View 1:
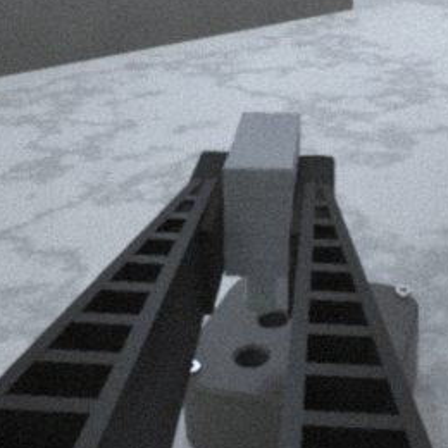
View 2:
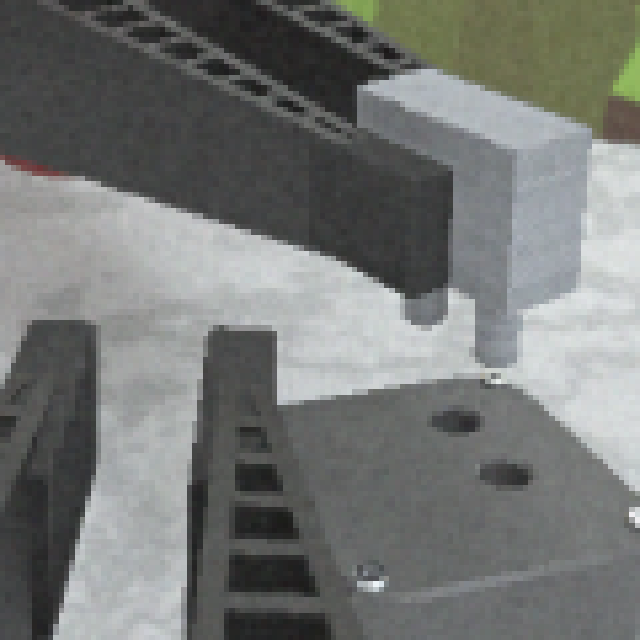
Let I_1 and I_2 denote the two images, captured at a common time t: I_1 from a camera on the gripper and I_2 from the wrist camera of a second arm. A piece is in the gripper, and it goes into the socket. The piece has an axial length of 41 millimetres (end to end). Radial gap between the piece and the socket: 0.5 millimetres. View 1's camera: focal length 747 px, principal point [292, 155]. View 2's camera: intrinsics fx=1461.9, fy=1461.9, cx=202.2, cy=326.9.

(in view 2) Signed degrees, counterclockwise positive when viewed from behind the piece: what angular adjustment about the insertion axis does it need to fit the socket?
-14
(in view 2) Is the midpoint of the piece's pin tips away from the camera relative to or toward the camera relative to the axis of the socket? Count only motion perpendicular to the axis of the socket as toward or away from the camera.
Away
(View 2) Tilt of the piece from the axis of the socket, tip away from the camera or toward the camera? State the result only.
Away
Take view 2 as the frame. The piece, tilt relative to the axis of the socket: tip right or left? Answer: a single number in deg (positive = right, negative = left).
3
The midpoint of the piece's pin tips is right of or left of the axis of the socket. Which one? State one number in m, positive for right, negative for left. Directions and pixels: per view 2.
-0.0052
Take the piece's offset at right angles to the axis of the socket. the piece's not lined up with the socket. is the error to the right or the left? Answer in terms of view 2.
to the left
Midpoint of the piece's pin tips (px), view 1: [264, 287]
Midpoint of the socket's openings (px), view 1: [262, 336]
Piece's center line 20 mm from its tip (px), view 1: [265, 216]
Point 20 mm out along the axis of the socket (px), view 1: [258, 271]
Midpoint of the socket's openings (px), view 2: [478, 444]
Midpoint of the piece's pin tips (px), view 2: [459, 338]
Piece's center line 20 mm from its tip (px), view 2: [463, 229]
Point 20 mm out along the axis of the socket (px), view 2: [490, 340]
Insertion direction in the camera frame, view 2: [-0.01, 0.89, 0.45]
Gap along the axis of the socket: 0.0186 m
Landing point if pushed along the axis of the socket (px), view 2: [449, 434]
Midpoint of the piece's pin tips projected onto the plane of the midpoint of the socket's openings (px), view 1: [268, 348]
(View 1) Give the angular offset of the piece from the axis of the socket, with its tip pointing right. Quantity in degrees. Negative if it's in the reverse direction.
-3
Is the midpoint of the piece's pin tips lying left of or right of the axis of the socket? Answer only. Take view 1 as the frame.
Right
